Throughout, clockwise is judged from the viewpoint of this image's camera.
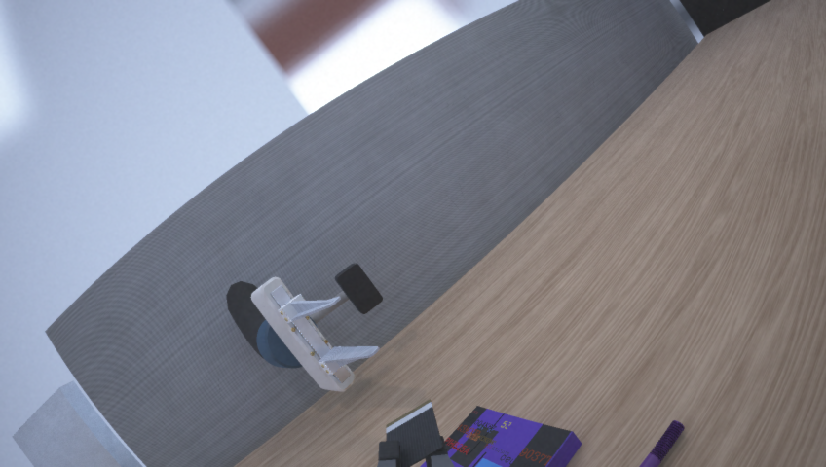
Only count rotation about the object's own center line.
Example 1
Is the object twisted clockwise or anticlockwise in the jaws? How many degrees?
anticlockwise, 27.9 deg
